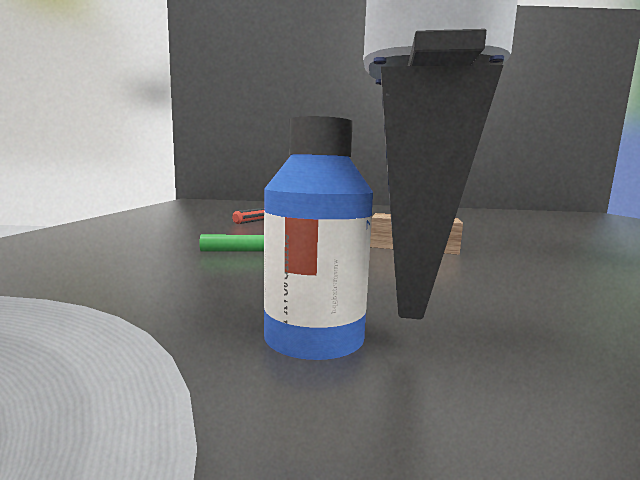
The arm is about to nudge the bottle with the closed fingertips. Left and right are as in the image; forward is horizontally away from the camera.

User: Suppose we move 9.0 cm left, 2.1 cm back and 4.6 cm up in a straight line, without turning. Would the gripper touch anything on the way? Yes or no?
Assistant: Yes
